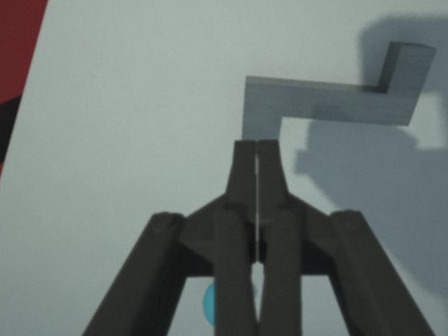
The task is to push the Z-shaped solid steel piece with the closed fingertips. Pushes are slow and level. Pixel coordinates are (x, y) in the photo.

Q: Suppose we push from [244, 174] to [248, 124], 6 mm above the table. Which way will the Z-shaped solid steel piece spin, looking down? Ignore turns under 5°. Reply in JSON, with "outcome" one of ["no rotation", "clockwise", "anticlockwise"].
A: {"outcome": "clockwise"}
